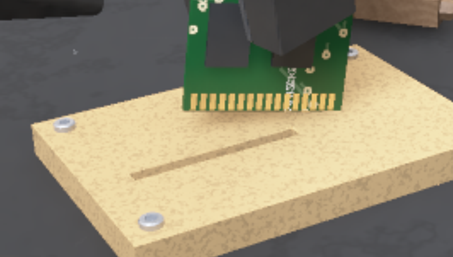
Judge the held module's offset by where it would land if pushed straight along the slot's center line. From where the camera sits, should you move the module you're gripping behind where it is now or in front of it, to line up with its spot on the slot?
In front
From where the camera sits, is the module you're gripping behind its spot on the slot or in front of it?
Behind
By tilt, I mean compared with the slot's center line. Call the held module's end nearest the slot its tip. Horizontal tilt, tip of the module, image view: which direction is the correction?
Right
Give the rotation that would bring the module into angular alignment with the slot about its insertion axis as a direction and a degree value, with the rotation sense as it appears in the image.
anticlockwise 11 deg
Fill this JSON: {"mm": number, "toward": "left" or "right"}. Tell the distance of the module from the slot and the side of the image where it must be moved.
{"mm": 9.8, "toward": "left"}
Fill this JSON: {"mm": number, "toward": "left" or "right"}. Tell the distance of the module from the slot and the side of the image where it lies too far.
{"mm": 9.8, "toward": "right"}
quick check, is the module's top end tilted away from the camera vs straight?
yes
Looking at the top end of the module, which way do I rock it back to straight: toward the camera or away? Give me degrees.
Toward the camera, 6°
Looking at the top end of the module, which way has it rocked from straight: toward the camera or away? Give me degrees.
Away from the camera, 6°
